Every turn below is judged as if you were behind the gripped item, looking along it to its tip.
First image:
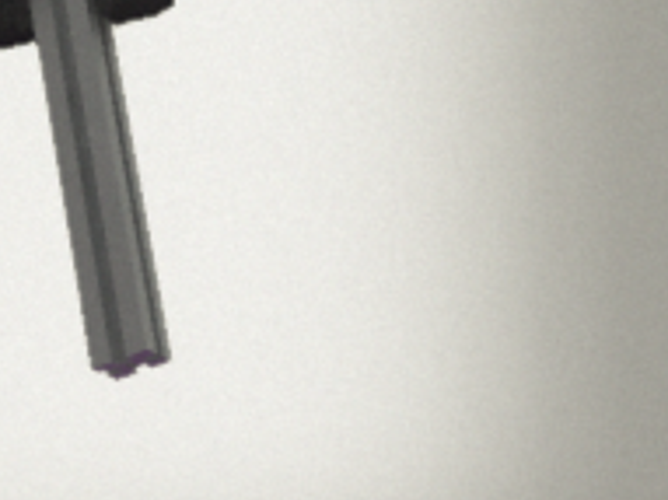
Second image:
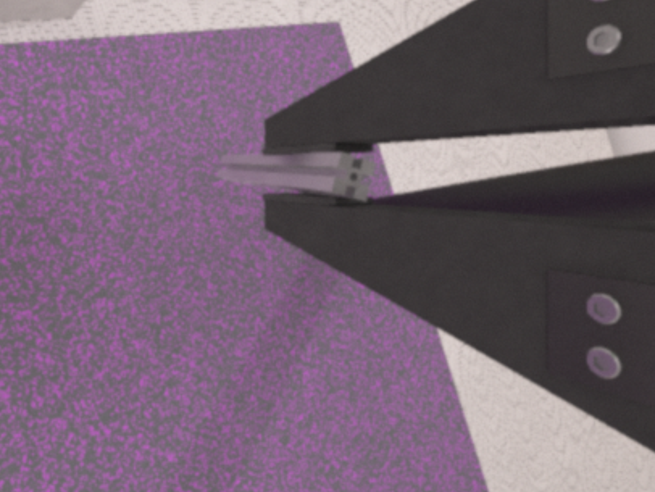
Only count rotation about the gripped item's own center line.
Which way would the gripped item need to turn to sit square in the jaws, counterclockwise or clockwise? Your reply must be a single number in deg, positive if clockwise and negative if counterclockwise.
-14.7
